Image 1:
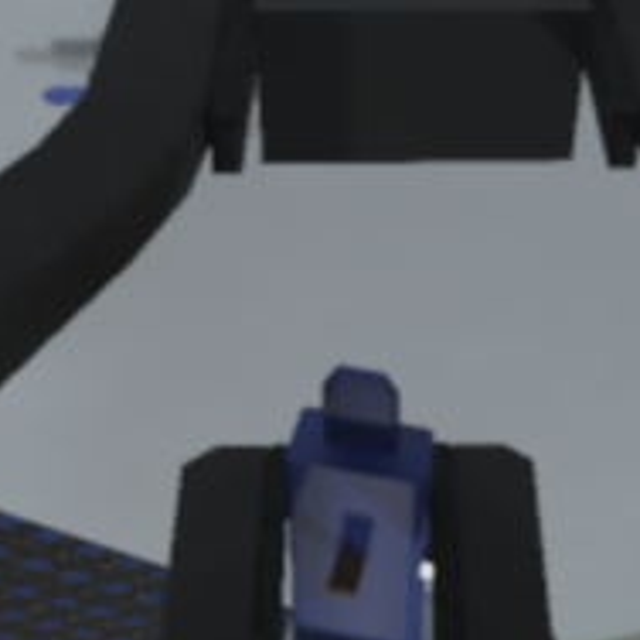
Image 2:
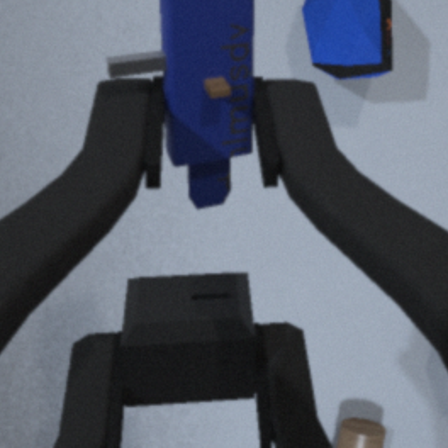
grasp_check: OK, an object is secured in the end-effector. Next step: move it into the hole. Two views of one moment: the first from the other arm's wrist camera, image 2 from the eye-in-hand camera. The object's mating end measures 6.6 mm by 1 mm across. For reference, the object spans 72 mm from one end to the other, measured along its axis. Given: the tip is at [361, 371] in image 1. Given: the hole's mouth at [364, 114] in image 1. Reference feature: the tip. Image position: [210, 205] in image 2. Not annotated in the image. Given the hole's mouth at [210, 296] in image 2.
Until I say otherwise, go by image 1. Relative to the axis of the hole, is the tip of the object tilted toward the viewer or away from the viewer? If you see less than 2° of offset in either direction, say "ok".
ok
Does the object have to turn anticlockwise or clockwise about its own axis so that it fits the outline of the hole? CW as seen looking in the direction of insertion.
Clockwise
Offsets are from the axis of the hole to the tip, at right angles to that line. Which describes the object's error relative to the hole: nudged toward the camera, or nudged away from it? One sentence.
It's nudged toward the camera.
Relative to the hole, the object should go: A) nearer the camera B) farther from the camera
B
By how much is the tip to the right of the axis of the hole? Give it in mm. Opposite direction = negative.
0
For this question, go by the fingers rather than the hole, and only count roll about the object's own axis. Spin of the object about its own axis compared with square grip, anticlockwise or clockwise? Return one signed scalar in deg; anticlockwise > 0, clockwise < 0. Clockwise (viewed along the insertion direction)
14
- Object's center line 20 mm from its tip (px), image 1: [360, 515]
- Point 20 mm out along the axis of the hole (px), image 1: [362, 293]
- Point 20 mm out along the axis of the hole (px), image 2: [209, 198]
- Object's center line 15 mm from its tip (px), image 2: [208, 118]
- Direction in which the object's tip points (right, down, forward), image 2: [-0.01, 0.92, 0.39]
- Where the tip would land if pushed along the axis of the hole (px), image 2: [212, 321]
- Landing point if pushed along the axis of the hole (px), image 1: [363, 168]
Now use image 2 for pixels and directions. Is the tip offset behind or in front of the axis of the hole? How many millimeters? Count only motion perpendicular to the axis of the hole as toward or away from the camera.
6 mm in front
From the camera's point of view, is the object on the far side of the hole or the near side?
The near side
